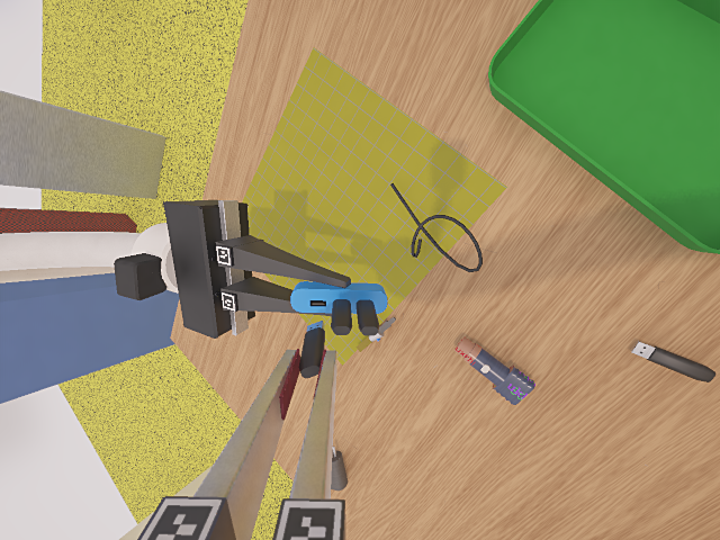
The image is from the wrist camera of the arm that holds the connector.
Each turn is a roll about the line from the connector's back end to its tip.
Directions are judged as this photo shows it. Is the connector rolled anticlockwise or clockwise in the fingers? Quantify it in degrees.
21° anticlockwise
